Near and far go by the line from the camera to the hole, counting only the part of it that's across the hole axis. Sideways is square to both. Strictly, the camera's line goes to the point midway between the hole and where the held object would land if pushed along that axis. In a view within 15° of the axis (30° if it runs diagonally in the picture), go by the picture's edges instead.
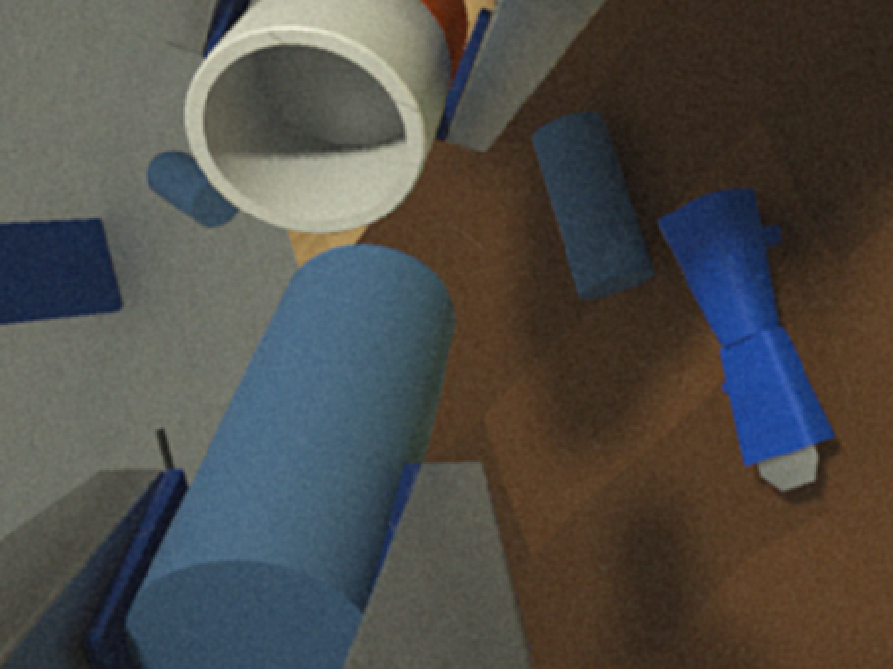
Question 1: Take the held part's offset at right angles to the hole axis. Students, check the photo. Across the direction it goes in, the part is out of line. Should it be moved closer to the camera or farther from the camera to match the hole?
Closer

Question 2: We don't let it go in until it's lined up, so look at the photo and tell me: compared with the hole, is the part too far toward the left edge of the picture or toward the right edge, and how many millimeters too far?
Toward the right edge, 16 mm

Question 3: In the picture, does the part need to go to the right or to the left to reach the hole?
It needs to go to the left.
